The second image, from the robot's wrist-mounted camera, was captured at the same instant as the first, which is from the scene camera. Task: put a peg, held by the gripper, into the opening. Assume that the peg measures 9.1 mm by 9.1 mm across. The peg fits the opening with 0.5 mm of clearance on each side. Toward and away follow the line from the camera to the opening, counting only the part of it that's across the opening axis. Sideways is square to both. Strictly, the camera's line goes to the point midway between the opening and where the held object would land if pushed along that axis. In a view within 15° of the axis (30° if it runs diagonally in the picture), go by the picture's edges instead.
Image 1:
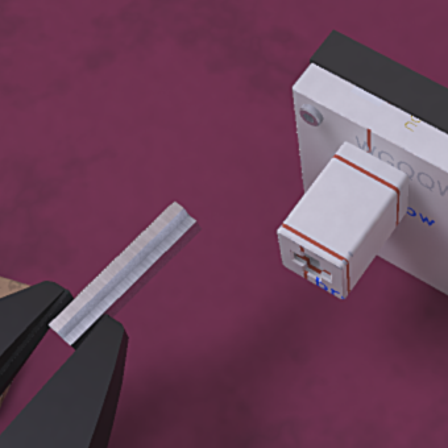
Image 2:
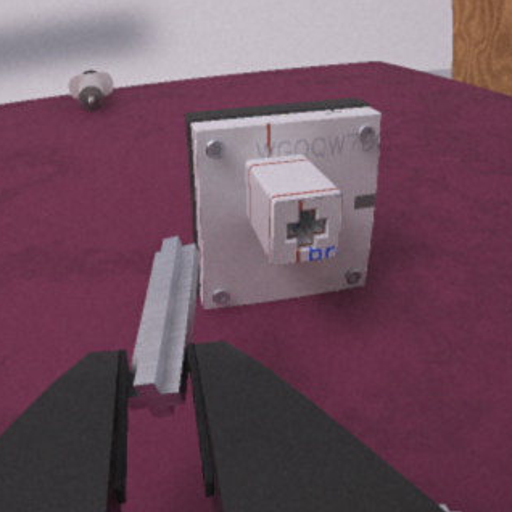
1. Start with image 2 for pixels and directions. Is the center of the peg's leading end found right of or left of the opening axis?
left

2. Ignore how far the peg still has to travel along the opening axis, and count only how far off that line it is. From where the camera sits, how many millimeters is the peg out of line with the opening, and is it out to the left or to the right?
29.4 mm, to the left

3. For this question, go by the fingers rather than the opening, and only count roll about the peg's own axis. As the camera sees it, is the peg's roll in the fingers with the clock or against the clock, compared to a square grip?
against the clock

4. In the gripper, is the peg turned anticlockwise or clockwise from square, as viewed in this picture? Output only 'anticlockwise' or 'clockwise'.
anticlockwise

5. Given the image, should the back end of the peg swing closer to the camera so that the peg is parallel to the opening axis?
yes

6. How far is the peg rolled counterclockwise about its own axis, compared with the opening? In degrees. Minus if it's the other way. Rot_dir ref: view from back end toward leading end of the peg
+16

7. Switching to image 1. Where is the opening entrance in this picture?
(310, 266)

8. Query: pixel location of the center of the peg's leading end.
(187, 215)

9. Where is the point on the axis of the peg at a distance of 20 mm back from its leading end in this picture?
(125, 276)

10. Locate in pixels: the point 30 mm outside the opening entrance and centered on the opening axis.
(235, 370)

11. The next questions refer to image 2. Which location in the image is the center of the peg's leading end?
(177, 254)

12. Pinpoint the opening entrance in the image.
(307, 230)

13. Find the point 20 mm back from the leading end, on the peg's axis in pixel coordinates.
(168, 316)

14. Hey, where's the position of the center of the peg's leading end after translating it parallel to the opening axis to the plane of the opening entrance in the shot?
(175, 243)

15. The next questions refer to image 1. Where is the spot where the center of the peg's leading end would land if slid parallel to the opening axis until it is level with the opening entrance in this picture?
(199, 201)

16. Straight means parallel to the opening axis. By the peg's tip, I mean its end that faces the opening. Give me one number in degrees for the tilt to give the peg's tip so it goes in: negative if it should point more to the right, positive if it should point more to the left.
+7°

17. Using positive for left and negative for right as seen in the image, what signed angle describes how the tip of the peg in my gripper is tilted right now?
-7°

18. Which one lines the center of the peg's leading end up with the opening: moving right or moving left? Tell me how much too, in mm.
29.7 mm right
